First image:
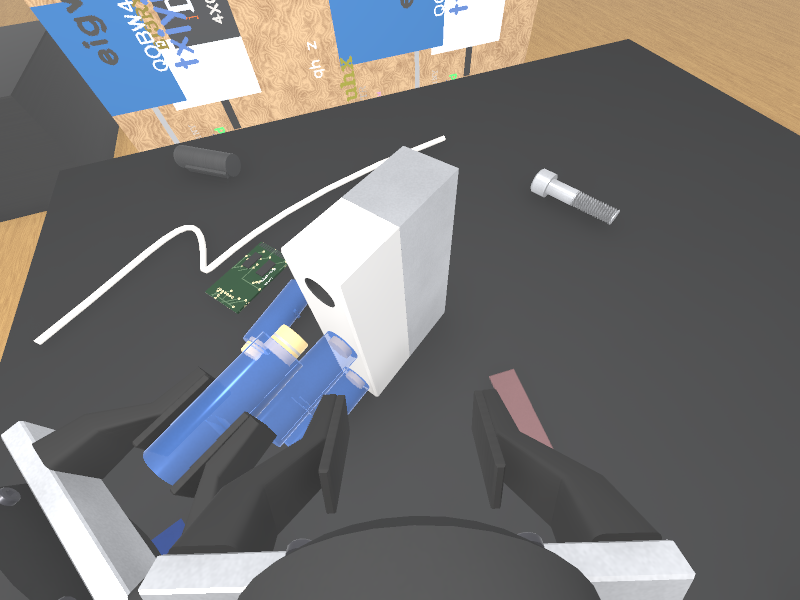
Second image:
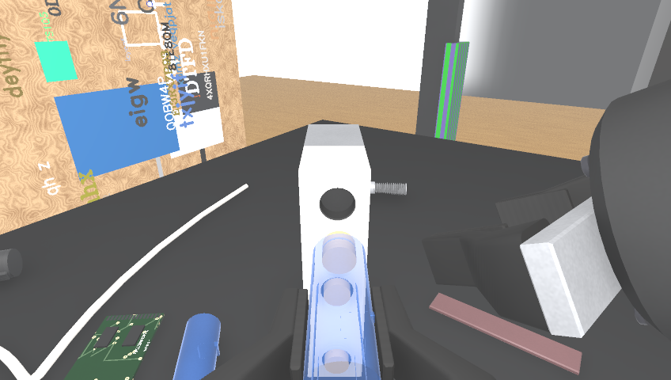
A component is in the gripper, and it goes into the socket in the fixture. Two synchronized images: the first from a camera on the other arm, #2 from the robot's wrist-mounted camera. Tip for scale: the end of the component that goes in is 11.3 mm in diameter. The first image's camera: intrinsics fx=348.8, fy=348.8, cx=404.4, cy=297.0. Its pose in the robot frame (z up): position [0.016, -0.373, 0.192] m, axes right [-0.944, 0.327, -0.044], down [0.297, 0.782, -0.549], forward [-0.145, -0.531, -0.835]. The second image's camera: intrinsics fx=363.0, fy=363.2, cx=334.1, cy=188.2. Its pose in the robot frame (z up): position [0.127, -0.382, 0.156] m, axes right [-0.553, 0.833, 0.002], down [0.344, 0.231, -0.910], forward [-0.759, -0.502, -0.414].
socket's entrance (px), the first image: [319, 292]
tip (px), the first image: [296, 334]
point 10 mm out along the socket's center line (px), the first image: [298, 313]
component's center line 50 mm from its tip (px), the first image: [175, 463]
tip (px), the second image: [338, 243]
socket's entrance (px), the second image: [337, 204]
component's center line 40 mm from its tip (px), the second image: [341, 341]
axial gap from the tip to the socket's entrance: 15 mm
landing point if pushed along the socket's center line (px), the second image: [338, 222]
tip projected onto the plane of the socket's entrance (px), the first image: [325, 305]
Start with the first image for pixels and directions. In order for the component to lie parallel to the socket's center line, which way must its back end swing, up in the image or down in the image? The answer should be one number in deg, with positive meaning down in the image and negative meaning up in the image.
-2
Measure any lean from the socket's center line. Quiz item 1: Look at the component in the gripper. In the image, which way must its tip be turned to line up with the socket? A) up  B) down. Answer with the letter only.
B
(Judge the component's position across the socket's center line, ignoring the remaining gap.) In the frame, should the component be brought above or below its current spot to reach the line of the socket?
Above
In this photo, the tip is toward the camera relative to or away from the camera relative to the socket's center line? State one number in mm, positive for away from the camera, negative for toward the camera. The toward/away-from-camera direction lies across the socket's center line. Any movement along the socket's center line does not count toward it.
+6
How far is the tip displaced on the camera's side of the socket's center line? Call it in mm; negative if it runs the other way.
-6
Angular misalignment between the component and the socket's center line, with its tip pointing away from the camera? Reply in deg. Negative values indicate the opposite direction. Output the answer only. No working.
-4
